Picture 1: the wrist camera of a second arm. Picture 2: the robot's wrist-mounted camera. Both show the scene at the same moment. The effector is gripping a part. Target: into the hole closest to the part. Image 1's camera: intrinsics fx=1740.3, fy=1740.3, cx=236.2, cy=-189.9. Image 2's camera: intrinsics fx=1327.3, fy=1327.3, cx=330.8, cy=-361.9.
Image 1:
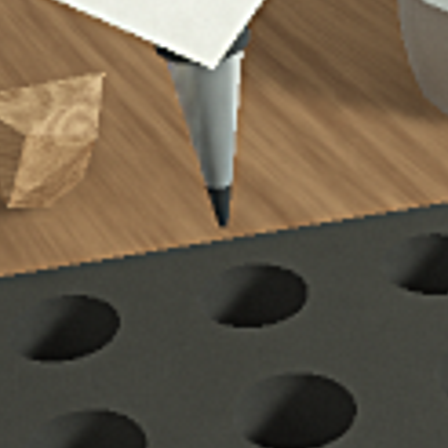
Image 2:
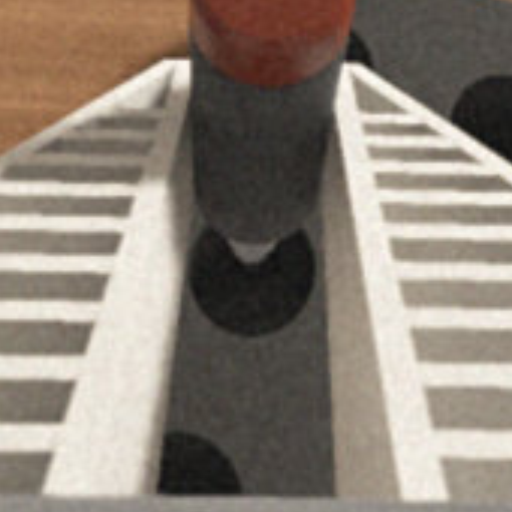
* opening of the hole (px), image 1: (252, 295)
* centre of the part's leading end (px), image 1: (223, 225)
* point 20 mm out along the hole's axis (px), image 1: (244, 190)
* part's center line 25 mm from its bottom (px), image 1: (208, 92)
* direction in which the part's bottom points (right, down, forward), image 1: [0.10, 0.94, 0.33]
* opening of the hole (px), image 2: (252, 267)
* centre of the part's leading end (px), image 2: (250, 263)
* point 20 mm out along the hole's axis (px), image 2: (253, 218)
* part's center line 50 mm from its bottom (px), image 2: (261, 126)
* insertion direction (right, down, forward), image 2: [-0.05, 0.68, 0.73]
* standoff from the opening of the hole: 0.015 m
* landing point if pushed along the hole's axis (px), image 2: (249, 297)
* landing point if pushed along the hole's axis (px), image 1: (230, 302)
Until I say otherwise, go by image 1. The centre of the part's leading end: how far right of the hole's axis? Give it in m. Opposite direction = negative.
-0.004
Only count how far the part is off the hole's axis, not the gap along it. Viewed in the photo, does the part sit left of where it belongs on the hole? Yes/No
Yes
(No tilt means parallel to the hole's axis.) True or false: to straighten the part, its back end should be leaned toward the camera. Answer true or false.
false
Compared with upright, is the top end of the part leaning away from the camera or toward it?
toward
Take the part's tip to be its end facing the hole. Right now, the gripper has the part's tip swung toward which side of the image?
Right
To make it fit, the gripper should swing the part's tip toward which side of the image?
Left
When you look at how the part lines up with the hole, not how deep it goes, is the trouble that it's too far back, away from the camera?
No
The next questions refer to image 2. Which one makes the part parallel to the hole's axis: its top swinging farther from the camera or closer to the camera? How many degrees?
farther, 2 deg
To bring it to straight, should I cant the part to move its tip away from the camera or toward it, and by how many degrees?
Tip toward the camera, 2°
